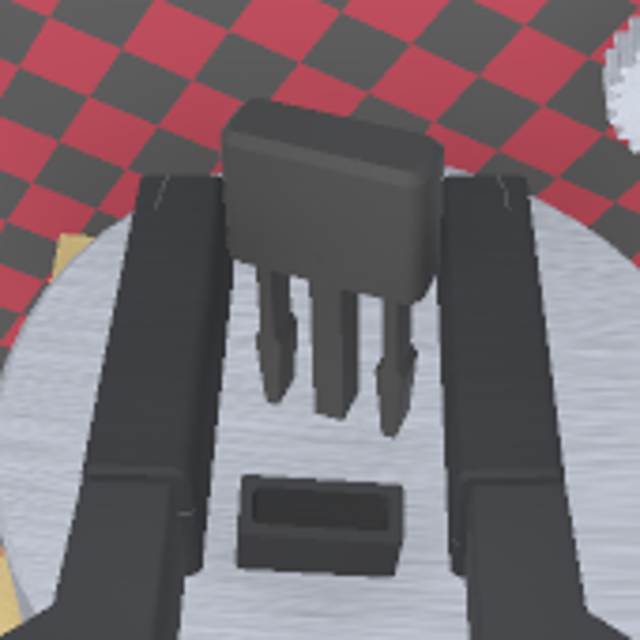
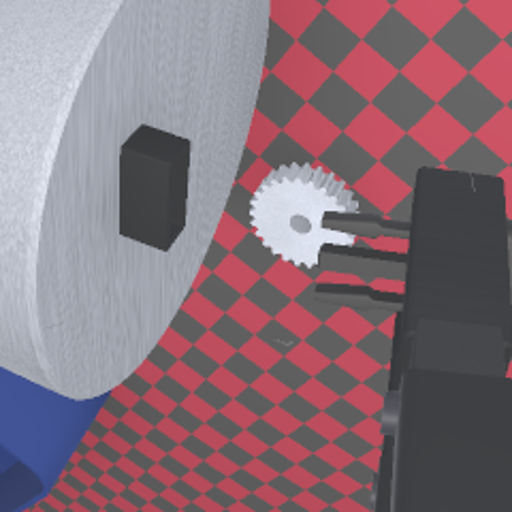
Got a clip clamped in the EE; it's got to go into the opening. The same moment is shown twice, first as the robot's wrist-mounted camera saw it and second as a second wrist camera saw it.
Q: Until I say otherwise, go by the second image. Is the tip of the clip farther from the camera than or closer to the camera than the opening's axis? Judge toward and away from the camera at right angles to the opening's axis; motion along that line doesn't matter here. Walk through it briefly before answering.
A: The second image: leading end at [319, 255], opening at [177, 197]
The first image: leading end at [337, 404], opening at [321, 509]
Let g be the gap along the axis, d the offset away from the second image's camera, and s the offset downward in the second image
s ≈ 1.6 mm
In the second image it looks 27.2 mm out along the axis: 0.95 g + 0.31 d = 27.2
In the first image it looks 0.1 mm across the axis (right is positive): 0.6 d + 0.8 s = 0.1
Solving: g = 29.3 mm, d = -2.0 mm
=> closer
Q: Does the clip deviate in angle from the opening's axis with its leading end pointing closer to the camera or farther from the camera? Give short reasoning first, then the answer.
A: If it were straight, the clip would be seen about 82° from end-on
It's seen about 86° from end-on
Its rear end leans 86 - 82 = 4° farther from the camera, so its leading end points closer to the camera
=> closer
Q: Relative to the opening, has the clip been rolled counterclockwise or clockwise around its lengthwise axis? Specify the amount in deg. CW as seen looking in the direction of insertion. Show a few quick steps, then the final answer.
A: Across its leading end, its midline runs from [315, 295] to [323, 214]
Matched to the opening, that would run from [317, 287] to [321, 221]
So it's rolled about 20° clockwise
=> clockwise, 20°
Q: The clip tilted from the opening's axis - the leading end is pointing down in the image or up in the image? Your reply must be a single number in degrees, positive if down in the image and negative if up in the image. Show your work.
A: Leading end at [319, 255]
30 mm back along its center line: [484, 277]
If it were straight, that would be at [478, 307]
The difference has a component of 30.8 px up in the image
At about 5.55 px/mm, that's 30.8 / 5.55 = 5.5 mm
Its rear end leans asin(5.5 / 30) = 11° that way, so its leading end points down in the image
=> 11
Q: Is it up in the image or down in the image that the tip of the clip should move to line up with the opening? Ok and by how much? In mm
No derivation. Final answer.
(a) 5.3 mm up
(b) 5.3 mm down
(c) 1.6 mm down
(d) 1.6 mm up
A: d
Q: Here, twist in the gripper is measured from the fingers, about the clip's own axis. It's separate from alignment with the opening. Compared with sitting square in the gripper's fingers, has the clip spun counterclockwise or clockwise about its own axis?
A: clockwise
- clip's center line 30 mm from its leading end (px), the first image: [332, 199]
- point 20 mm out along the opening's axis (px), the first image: [333, 429]
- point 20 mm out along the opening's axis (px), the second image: [275, 231]
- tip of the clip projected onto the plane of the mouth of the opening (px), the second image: [172, 204]
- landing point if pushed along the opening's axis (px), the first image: [319, 525]
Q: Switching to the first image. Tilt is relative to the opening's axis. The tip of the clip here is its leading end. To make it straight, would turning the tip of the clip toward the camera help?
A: No
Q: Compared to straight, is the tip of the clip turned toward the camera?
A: Yes
